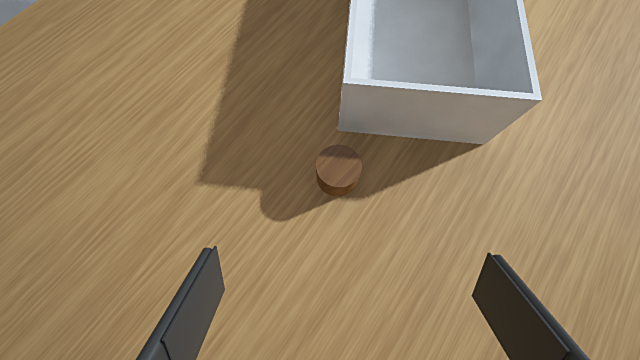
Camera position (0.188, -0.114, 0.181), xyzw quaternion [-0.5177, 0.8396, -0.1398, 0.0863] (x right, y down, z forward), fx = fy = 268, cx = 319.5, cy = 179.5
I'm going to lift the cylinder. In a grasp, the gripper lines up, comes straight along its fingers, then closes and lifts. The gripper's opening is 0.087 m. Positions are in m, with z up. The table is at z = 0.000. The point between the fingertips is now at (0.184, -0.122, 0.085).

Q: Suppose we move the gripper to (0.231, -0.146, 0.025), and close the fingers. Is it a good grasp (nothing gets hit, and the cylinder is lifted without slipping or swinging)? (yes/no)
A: no

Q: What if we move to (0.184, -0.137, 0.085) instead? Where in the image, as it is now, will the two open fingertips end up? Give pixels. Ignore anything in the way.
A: (260, 248) and (513, 254)

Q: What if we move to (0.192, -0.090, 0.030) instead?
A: (194, 285) and (360, 289)

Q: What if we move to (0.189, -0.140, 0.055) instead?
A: (277, 240) and (466, 245)
